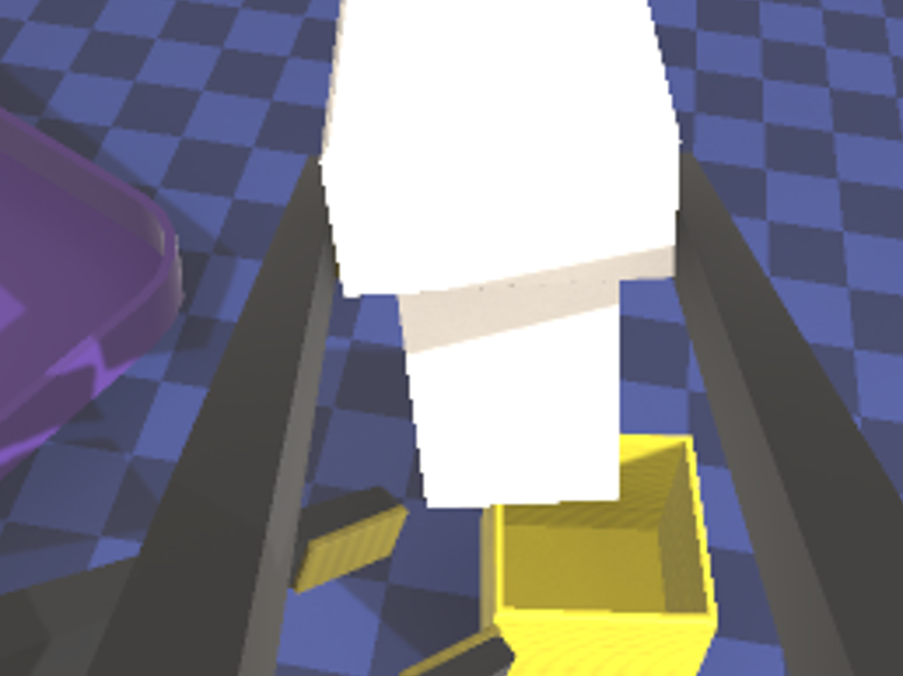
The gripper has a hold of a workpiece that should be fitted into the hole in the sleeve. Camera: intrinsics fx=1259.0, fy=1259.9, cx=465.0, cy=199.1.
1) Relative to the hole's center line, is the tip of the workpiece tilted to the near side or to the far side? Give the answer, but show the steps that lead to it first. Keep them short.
If it were straight, the workpiece would be seen about 35° from end-on
It's seen about 40° from end-on
Its tail end leans 40 - 35 = 5° to the far side, so its tip points to the near side
=> Near side
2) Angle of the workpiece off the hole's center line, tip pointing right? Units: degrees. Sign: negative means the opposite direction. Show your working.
Tip at [518, 434]
50 mm back along its center line: [503, 200]
If it were straight, that would be at [550, 223]
The difference has a component of 52.0 px left
At about 7.29 px/mm, that's 52.0 / 7.29 = 7.1 mm
Its tail end leans asin(7.1 / 50) = 8° that way, so its tip points right
=> 8
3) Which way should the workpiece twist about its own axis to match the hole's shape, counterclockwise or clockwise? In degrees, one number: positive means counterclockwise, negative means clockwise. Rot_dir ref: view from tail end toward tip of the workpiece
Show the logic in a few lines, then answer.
Across its tip, its midline runs from [436, 438] to [600, 430]
Matched to the hole, that would run from [436, 437] to [600, 431]
So it's rolled about 1° counterclockwise
=> -1
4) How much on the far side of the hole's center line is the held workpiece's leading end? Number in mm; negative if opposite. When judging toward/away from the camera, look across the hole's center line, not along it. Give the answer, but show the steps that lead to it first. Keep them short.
Tip at [518, 434], hole at [599, 519]
Gap along the axis ≈ 15.9 mm
Pushed straight in, it lands at [510, 487]
Its miss has a component of 11.7 px to the far side
Scale that way ≈ 5.07 px/mm
Offset = 11.7 / 5.07 = 2.3 mm
=> 2.3
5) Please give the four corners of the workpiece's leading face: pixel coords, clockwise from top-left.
[437, 377], [592, 369], [608, 497], [436, 506]
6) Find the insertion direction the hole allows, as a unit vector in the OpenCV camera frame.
[-0.06, 0.70, 0.71]
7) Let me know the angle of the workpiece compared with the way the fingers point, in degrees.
77
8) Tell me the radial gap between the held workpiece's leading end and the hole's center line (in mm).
16.2
